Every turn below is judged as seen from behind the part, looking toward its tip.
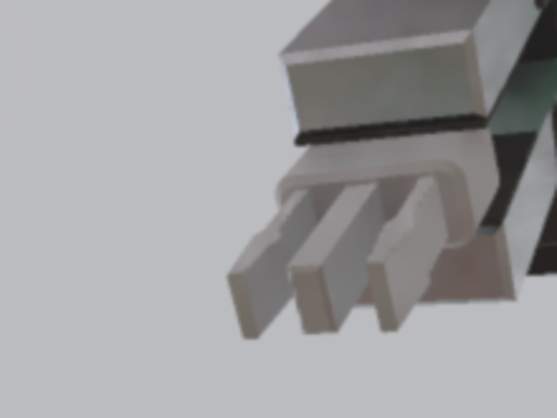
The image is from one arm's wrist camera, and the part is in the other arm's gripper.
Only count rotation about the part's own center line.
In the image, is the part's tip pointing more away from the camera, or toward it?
toward
